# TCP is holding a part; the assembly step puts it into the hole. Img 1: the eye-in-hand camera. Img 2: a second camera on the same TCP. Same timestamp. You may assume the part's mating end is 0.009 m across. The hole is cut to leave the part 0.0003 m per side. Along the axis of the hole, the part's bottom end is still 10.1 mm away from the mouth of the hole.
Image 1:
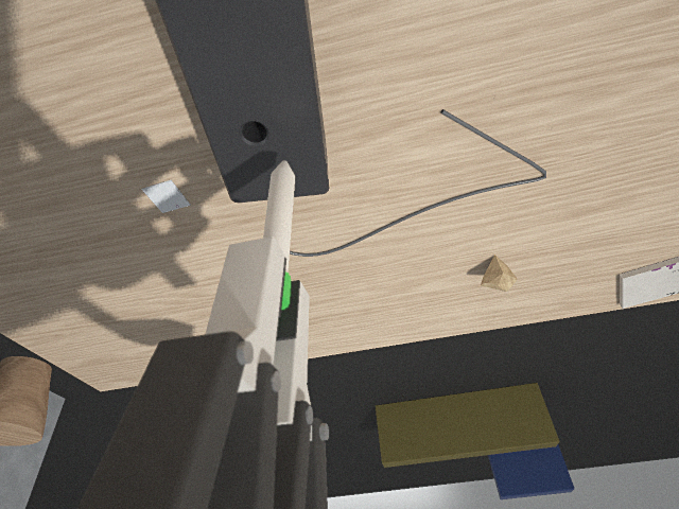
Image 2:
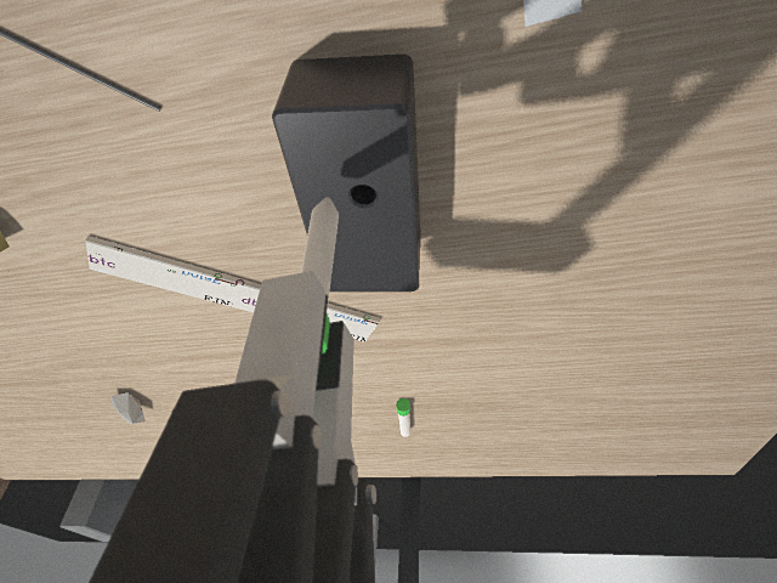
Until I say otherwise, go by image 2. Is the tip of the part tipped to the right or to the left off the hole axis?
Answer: Left
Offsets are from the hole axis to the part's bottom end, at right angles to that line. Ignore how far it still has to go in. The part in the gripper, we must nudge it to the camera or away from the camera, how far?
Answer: Away from the camera, 4.3 mm.
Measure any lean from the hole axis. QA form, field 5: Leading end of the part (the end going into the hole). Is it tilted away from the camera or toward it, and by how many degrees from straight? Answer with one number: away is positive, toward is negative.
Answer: 4.2°
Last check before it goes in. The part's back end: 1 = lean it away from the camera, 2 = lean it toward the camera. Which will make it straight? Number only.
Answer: 1
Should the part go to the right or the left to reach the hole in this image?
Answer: The right
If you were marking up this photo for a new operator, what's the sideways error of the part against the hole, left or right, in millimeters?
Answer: Left, 12.2 mm
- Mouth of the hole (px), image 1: x=254, y=133
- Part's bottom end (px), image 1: x=284, y=162
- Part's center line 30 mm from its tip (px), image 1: x=278, y=222
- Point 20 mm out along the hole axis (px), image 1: x=250, y=166
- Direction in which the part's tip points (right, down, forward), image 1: [-0.01, -0.80, 0.59]
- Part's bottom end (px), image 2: x=327, y=199
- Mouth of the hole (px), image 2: x=363, y=196
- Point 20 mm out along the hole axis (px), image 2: x=357, y=235
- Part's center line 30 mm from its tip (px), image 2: x=318, y=260
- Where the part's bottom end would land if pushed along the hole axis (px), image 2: x=331, y=180
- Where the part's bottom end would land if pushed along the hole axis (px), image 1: x=285, y=146
